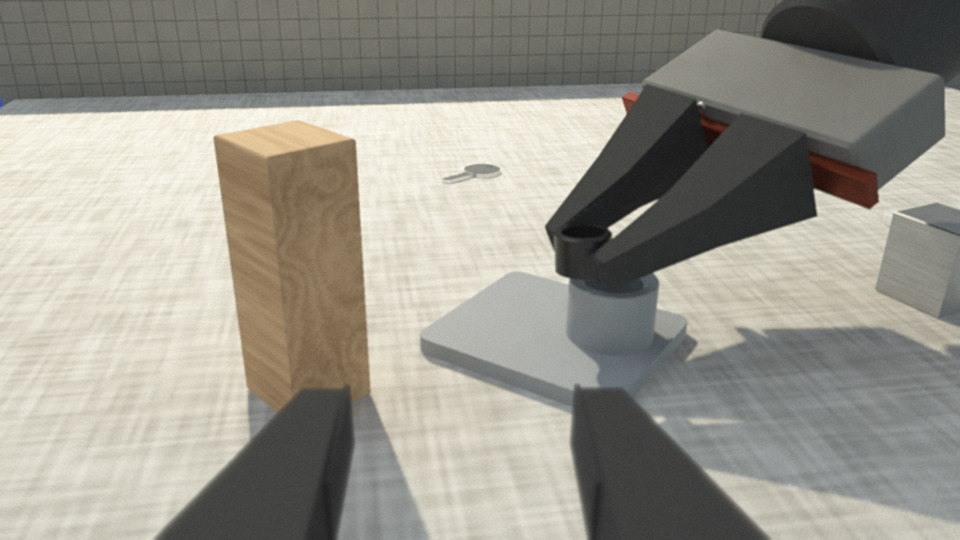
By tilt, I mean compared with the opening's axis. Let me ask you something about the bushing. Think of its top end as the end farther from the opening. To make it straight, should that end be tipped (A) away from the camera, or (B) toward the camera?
B

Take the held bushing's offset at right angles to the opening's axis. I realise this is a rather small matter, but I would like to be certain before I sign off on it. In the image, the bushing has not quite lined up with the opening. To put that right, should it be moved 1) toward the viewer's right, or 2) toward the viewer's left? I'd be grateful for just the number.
1

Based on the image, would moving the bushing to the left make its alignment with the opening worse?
Yes

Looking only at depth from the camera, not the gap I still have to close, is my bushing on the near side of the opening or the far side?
It's on the near side.

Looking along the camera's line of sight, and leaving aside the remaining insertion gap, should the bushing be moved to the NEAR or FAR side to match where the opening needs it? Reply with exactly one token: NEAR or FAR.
FAR

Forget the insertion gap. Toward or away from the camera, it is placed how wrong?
Too much toward the camera

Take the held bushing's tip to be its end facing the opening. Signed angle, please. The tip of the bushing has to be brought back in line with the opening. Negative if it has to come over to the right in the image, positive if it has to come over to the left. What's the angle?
4°

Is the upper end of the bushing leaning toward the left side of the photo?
Yes

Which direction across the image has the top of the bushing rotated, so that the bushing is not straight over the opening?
Left
